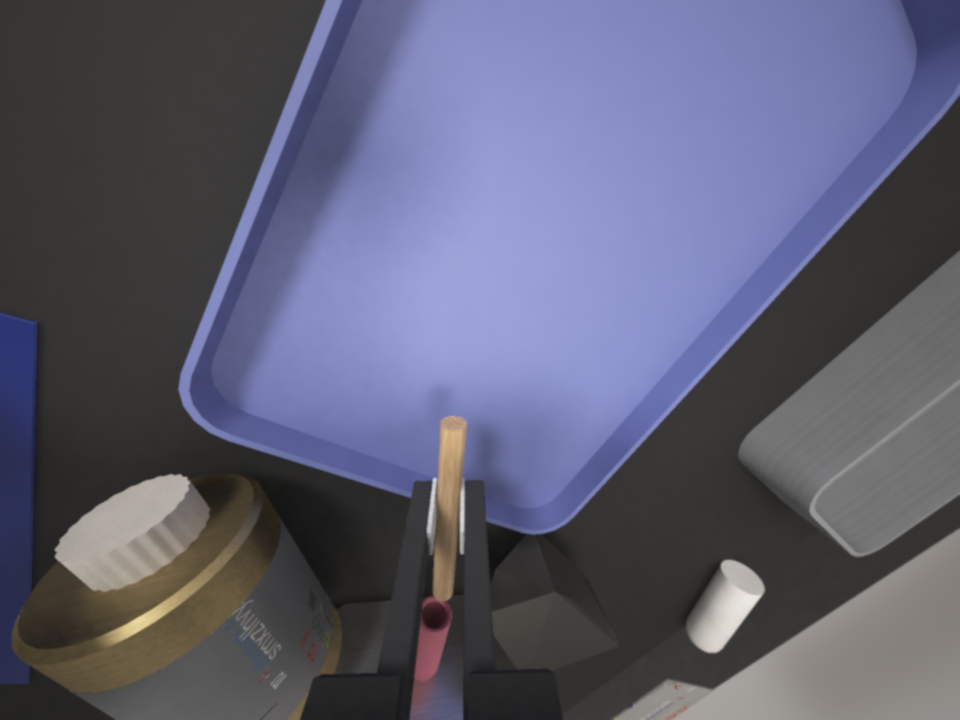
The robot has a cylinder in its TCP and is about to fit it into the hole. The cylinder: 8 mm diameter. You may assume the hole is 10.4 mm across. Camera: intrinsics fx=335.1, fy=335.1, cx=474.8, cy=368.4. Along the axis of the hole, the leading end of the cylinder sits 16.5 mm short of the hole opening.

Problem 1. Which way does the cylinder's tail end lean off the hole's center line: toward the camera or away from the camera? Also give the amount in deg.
Toward, 1 degree
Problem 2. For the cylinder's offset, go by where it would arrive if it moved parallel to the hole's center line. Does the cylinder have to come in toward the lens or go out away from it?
out
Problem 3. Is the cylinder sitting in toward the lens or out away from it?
in
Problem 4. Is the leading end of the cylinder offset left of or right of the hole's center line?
Right
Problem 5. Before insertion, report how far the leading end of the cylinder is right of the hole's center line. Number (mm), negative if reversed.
1.1
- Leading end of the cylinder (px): (442, 590)
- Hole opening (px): (434, 613)
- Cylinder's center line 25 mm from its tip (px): (445, 546)
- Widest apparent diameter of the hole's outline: 27 px
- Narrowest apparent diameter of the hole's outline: 25 px
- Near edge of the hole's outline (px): (431, 626)
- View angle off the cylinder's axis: 33 degrees
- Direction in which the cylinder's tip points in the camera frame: [-0.08, 0.91, 0.40]
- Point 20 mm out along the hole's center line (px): (442, 582)
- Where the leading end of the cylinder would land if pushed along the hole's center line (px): (436, 616)
